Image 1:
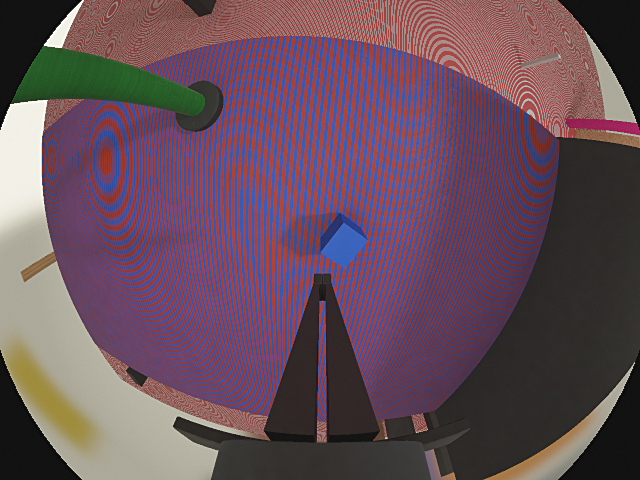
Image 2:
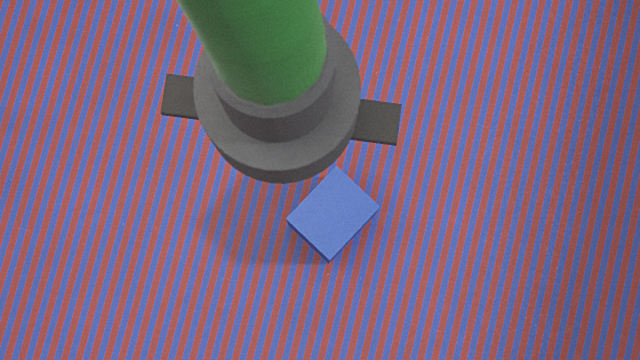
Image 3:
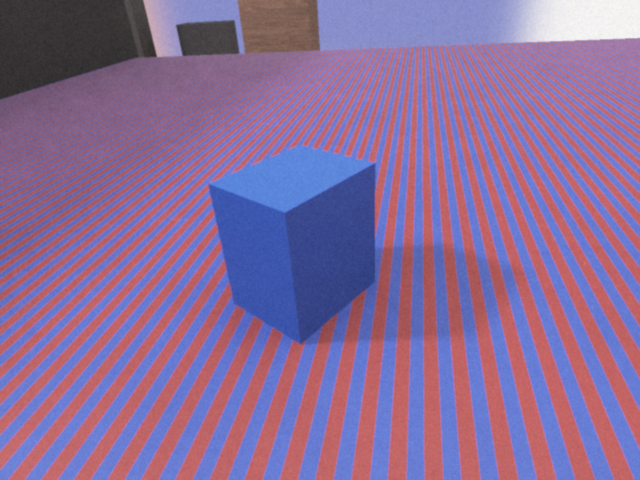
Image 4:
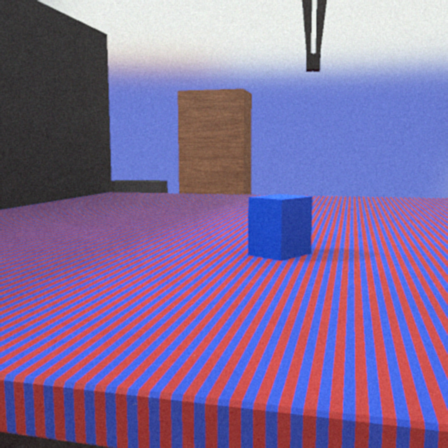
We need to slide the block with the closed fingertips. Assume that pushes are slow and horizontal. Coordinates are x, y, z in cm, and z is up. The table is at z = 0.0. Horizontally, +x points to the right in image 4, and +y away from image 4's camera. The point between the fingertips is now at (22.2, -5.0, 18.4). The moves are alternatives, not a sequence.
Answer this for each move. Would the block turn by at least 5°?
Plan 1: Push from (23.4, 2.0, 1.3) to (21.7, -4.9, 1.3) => Yes
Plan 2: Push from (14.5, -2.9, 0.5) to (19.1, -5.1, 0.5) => Yes
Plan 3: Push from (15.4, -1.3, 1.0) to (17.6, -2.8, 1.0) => Yes
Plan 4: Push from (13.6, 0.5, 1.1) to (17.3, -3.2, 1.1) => Yes
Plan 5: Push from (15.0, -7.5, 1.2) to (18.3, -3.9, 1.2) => No
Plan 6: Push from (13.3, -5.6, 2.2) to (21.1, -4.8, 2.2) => Yes
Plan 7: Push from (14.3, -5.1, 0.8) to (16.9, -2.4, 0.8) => Yes
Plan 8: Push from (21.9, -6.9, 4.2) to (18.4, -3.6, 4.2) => Yes
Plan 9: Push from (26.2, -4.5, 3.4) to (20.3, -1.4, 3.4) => Yes
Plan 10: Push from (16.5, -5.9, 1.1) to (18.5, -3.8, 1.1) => No
